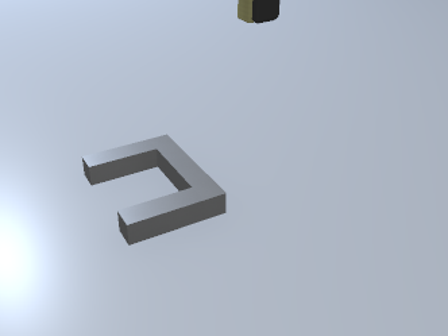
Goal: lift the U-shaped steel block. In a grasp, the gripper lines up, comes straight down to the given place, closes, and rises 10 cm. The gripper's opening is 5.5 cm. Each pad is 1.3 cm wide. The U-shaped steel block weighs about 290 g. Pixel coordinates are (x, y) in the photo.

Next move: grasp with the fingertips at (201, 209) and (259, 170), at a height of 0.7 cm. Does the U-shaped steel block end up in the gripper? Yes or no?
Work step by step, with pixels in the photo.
Way in: a finger hits the U-shaped steel block at (193, 196).
Answer: No
